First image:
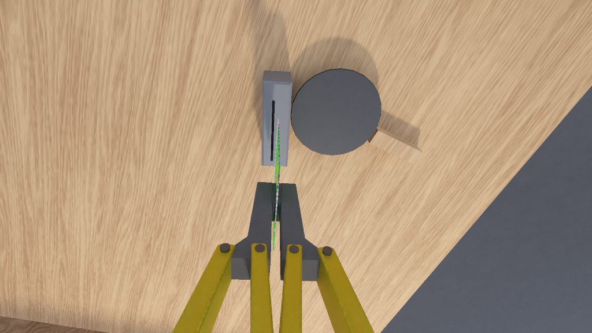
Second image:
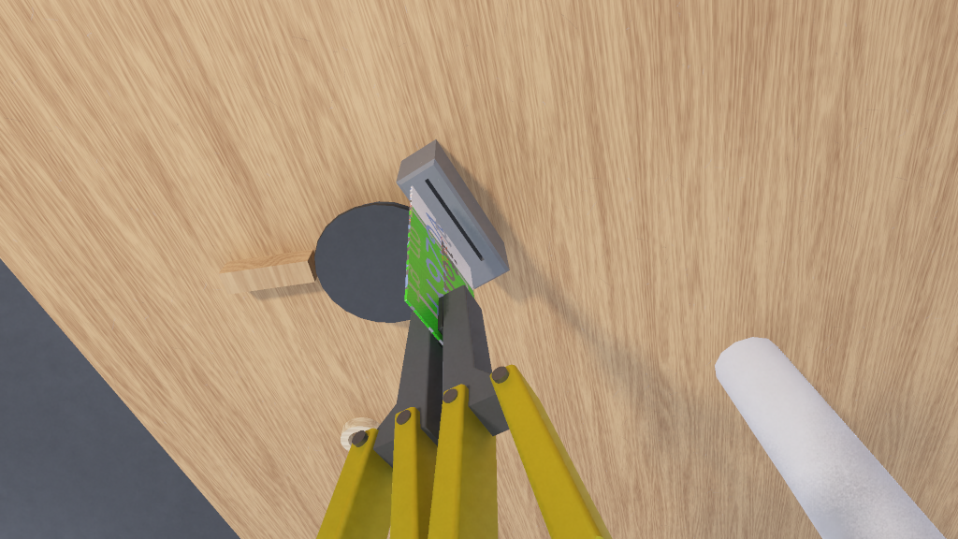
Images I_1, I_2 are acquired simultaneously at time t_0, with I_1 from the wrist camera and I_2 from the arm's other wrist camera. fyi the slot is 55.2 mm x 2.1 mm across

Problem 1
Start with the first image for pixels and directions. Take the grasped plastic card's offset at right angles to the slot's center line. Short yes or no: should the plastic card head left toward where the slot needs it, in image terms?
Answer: Yes
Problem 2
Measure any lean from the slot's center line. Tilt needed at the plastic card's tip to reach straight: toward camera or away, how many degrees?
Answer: Toward, 4.2°
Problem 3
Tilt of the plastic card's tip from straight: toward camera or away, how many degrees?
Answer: Away, 4.2°
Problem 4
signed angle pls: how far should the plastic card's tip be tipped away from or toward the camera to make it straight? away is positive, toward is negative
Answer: -4.2°
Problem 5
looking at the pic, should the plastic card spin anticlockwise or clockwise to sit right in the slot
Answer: anticlockwise
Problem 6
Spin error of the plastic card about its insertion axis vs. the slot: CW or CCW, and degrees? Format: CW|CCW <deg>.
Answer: CW 1.7
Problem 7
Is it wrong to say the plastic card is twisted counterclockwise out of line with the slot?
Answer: Yes
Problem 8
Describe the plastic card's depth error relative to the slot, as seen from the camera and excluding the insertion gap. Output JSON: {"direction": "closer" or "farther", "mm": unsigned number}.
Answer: {"direction": "farther", "mm": 7.7}
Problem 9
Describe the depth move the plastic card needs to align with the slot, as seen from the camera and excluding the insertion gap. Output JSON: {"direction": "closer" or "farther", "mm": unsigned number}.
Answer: {"direction": "closer", "mm": 7.7}
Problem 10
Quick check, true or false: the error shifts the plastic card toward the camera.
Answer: False
